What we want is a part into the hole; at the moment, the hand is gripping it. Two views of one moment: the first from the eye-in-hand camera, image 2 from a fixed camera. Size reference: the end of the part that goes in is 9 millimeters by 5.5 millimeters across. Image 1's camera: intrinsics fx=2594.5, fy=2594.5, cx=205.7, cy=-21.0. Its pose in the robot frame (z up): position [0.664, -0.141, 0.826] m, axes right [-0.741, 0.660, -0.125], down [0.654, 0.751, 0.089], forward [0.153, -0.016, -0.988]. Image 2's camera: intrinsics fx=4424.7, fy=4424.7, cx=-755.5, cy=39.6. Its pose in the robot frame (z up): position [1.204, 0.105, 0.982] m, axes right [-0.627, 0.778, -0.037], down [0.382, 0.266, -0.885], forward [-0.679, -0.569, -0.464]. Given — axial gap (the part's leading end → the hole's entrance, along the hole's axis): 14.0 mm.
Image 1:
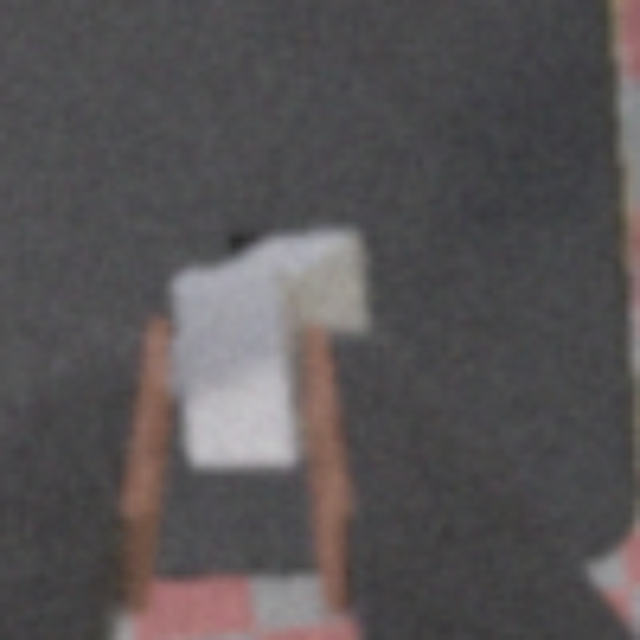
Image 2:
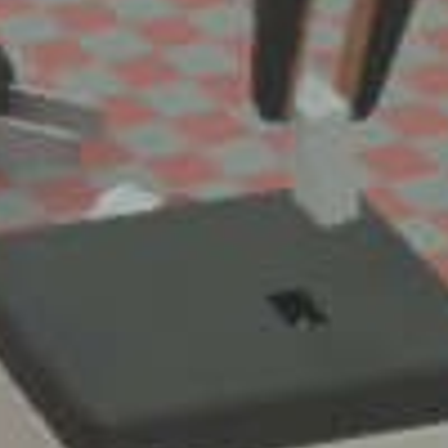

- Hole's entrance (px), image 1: x=276, y=300
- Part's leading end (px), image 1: x=323, y=305
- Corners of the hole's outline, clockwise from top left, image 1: x=228, y=234, x=314, y=229, x=324, y=366, x=238, y=370
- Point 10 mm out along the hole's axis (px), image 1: x=260, y=333
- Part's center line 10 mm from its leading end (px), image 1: x=278, y=338
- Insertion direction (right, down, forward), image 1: [0.13, -0.09, 0.99]
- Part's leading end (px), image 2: x=326, y=209
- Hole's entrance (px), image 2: x=297, y=308
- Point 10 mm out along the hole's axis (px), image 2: x=302, y=247
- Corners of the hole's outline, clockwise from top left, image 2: x=263, y=295, x=301, y=288, x=331, y=321, x=292, y=328
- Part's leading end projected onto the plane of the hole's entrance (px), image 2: x=319, y=294
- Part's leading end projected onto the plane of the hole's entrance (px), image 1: x=340, y=261
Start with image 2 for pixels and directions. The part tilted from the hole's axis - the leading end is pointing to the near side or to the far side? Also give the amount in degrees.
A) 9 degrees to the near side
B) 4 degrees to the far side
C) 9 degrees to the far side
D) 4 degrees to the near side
B
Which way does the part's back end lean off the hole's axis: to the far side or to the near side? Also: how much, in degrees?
4 degrees to the near side
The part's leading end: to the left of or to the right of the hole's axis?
Right
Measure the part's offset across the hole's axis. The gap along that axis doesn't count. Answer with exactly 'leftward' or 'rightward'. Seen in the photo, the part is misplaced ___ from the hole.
rightward
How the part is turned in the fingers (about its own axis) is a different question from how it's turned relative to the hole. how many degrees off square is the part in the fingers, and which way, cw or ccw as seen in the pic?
6° ccw
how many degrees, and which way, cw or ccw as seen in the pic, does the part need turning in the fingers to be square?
6° cw
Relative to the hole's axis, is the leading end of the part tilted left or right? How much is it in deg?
10 degrees right
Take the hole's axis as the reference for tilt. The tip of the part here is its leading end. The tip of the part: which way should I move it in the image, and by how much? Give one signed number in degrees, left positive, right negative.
10°
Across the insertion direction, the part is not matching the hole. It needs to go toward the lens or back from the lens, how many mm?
Toward the lens, 4.3 mm.
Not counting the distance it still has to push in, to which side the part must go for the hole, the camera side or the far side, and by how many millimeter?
To the camera side, 4.3 mm.
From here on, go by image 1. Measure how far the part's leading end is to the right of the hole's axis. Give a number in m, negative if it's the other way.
0.0044
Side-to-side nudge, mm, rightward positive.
-4.4 mm
